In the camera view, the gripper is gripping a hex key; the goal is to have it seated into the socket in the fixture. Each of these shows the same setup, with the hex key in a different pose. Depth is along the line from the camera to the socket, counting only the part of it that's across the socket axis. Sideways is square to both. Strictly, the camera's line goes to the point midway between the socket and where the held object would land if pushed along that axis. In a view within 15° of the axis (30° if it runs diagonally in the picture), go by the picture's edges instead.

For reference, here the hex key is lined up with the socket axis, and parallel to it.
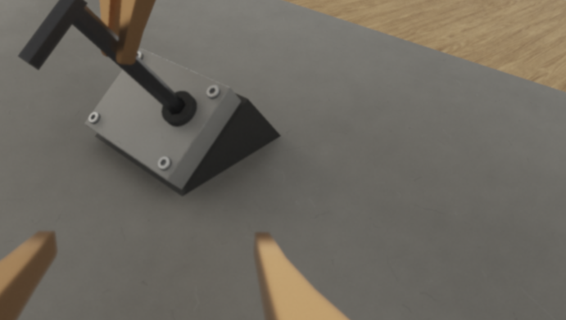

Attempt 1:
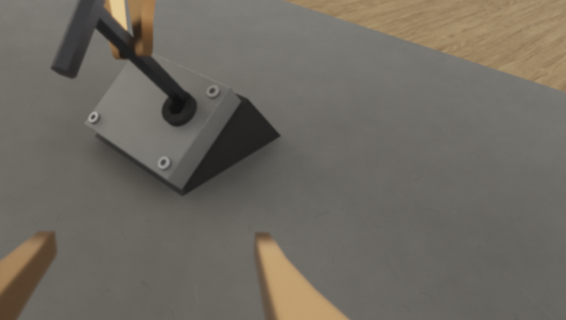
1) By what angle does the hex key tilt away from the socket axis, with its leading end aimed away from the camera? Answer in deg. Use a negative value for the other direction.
8

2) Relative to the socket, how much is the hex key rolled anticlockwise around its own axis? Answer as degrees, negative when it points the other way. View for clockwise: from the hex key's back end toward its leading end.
18
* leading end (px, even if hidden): (181, 98)

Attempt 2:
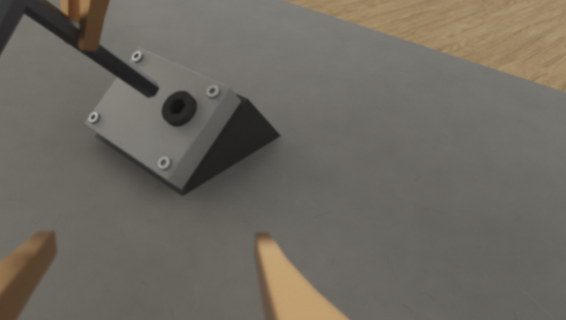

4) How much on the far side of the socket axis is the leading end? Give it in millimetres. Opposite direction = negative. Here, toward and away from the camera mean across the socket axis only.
6

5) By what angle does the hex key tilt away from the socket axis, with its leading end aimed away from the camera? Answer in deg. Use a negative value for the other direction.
-1

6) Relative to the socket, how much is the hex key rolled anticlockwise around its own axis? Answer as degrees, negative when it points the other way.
3
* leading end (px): (153, 90)
